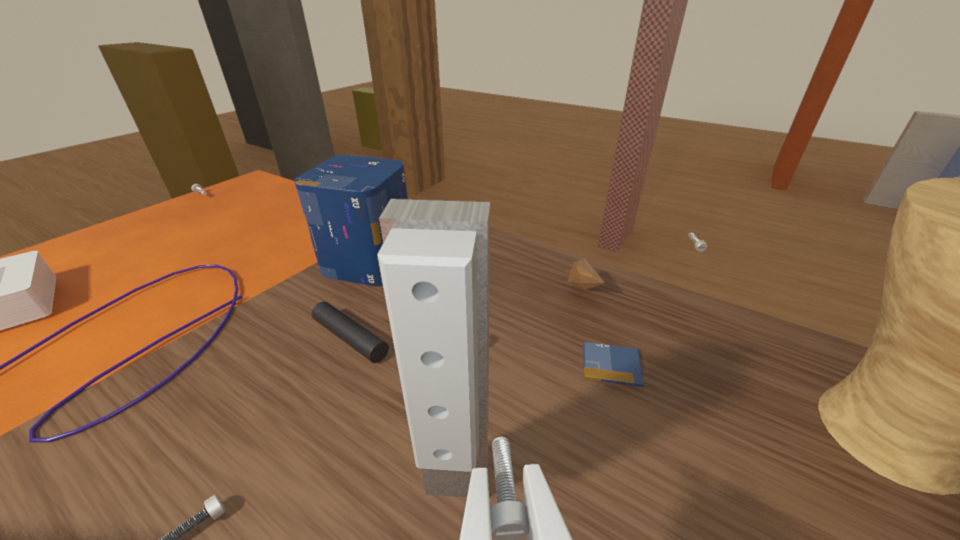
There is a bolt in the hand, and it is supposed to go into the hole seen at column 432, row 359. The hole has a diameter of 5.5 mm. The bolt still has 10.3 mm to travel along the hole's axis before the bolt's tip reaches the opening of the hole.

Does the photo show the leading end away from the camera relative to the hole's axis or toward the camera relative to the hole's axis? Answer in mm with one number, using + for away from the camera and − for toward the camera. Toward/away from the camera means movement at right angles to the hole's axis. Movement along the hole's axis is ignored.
13.1

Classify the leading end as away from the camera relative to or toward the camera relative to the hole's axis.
away

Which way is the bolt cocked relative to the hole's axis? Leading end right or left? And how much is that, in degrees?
7 deg left

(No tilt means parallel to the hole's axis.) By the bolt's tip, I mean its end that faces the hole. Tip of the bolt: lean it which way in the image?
Right

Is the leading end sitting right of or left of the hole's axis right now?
right

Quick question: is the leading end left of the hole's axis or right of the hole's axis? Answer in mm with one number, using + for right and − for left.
17.9

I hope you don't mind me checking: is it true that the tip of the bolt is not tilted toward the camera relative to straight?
Yes

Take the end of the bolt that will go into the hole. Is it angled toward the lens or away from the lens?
Away from the lens
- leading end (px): (500, 442)
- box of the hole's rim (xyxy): [420, 351, 444, 367]
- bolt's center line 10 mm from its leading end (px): (505, 484)
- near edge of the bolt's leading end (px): (501, 436)
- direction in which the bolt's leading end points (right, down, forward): [-0.07, -0.54, 0.84]
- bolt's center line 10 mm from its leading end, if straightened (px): (498, 485)
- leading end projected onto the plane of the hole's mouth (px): (502, 404)
